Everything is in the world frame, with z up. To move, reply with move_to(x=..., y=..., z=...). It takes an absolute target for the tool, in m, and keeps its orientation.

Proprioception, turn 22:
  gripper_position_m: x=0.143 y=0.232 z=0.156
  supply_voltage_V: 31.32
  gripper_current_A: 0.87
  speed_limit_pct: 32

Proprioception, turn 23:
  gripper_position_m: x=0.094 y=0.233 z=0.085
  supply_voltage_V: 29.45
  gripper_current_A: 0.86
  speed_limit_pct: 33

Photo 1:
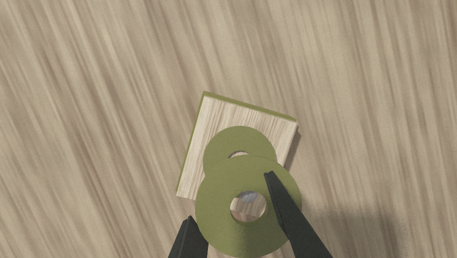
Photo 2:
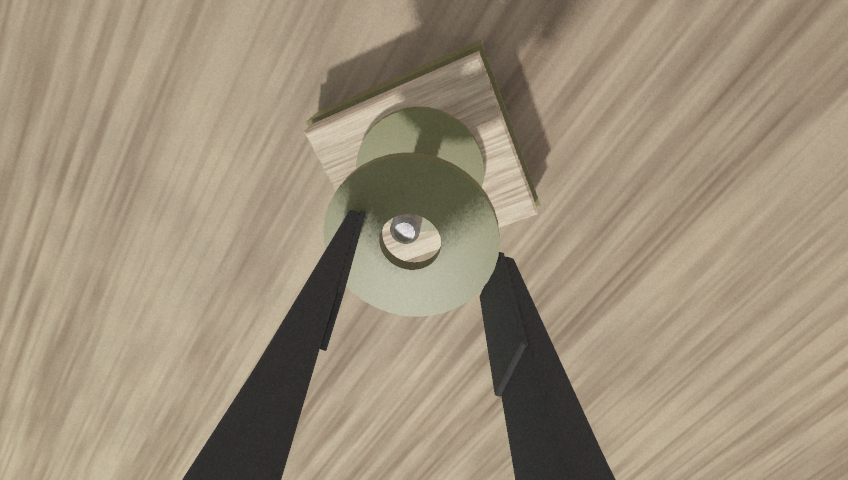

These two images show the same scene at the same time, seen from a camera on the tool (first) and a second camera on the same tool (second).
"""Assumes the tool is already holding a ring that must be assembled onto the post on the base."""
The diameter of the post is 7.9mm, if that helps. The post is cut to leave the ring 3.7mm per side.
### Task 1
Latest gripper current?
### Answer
0.86 A
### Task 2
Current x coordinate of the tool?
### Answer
0.094 m
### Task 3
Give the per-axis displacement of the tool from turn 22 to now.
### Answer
x=-0.049 y=0.001 z=-0.071
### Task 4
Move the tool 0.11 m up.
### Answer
move_to(x=0.094, y=0.233, z=0.195)
